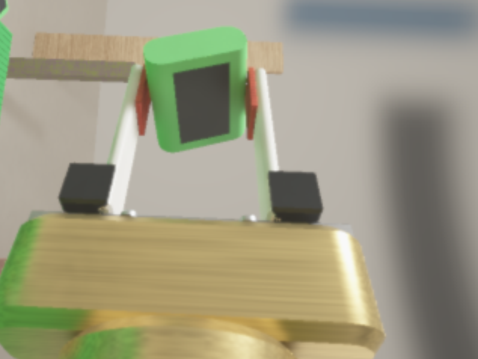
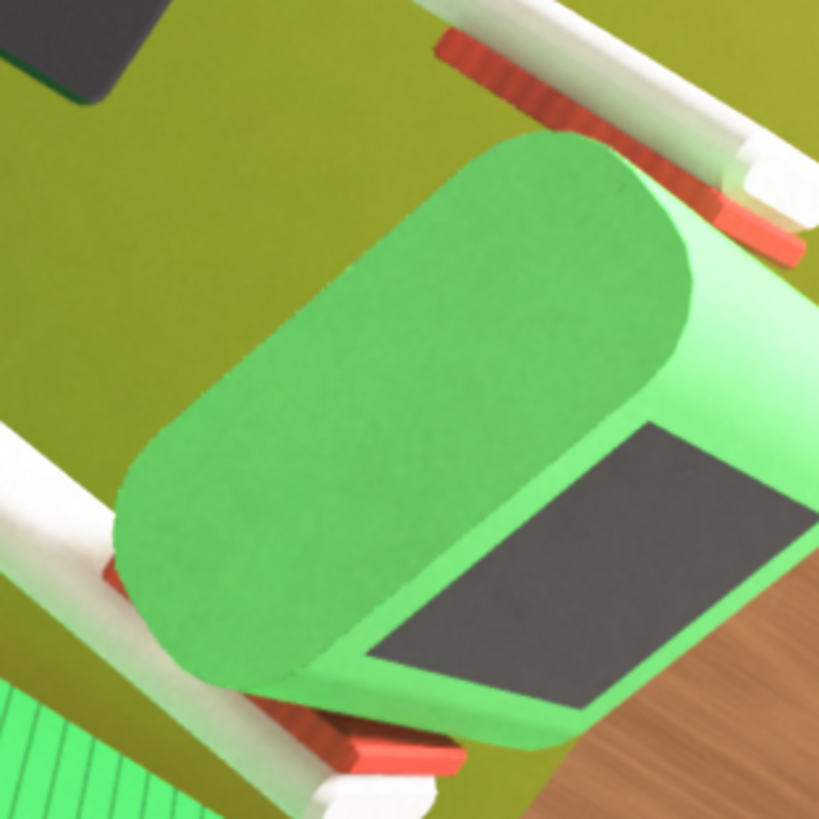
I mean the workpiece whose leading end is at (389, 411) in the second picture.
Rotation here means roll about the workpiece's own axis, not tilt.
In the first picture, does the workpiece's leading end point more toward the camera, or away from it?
Away
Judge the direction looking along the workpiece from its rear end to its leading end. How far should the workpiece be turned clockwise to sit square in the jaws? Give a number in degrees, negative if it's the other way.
+16
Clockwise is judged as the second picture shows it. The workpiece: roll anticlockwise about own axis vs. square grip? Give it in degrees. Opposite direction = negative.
-16
